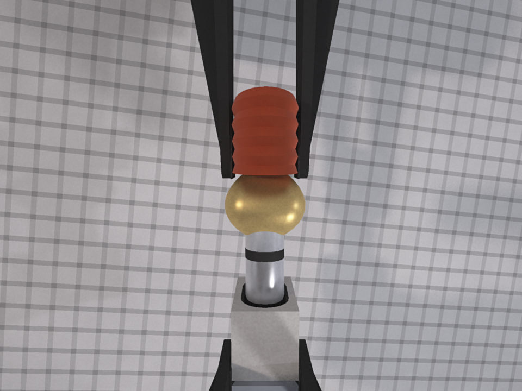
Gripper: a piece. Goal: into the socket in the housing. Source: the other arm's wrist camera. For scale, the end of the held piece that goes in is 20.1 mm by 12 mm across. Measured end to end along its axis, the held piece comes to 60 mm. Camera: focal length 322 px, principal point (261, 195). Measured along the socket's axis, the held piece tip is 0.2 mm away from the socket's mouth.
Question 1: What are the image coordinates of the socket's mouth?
(264, 291)
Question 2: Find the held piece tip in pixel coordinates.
(264, 291)
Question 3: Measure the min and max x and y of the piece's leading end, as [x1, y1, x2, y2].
[246, 280, 282, 304]
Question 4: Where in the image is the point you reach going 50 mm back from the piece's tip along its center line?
(264, 136)
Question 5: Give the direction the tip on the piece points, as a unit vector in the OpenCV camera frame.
[0.00, 0.99, 0.11]
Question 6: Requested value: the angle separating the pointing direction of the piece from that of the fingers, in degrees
0°
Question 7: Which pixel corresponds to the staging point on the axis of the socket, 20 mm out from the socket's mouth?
(264, 231)
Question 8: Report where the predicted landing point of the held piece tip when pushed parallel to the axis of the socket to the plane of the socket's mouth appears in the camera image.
(264, 291)
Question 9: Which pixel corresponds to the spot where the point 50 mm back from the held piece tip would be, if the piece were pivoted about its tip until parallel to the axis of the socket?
(264, 136)
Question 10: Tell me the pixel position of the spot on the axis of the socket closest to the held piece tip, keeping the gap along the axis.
(264, 291)
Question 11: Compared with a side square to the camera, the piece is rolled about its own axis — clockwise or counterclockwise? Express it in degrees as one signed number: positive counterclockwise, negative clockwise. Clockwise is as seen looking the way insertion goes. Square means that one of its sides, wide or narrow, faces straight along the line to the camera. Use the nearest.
1
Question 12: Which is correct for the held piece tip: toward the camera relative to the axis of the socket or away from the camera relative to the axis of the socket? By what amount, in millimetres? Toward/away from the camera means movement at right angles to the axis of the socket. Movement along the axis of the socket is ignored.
0.0 mm
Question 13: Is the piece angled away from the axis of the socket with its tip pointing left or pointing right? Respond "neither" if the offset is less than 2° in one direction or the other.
neither
